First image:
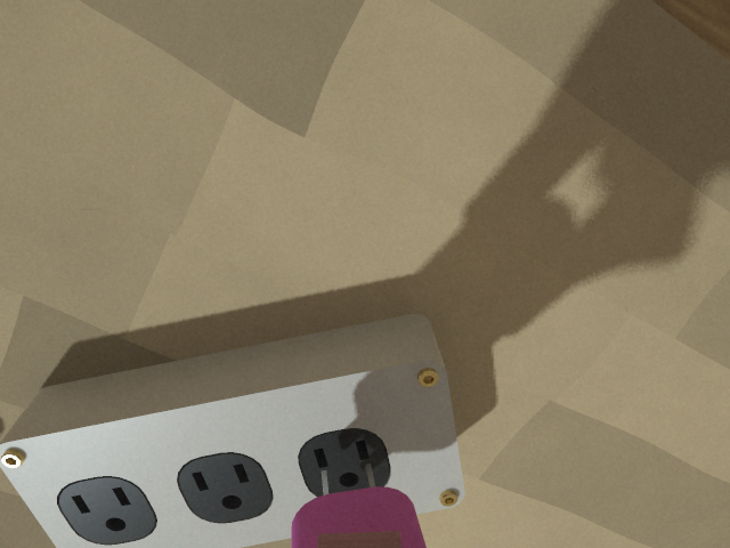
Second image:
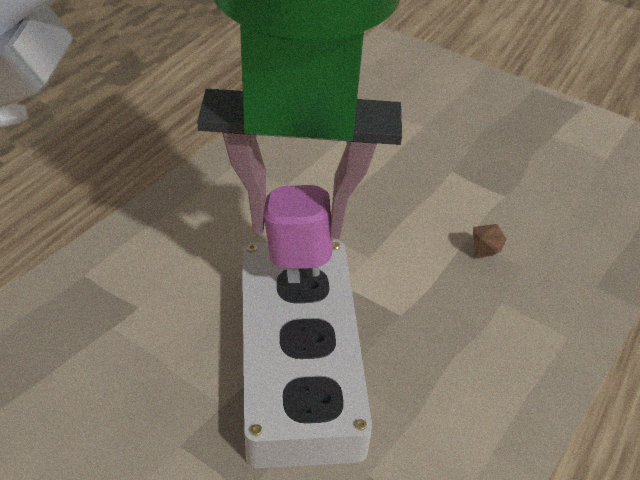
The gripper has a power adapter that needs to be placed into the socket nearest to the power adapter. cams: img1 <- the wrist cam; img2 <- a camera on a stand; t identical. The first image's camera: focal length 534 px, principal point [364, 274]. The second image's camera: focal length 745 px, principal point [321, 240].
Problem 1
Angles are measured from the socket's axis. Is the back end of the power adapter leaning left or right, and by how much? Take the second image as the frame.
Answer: Left, 6°
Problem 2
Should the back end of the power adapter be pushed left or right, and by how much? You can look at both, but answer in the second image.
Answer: Right, 6°
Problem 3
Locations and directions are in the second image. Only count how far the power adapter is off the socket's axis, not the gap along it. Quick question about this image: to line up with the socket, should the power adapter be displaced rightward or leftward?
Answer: It should be displaced leftward.
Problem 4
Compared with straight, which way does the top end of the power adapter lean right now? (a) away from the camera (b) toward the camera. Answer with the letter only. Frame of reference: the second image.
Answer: a
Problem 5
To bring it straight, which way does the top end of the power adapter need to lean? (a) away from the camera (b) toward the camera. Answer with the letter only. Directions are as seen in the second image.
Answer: b
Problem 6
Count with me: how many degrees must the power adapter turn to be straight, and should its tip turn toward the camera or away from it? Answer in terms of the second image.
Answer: 5 degrees, away from the camera.
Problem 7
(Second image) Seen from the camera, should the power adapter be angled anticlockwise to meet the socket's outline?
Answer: Yes
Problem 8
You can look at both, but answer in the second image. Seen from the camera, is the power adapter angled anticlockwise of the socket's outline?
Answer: No
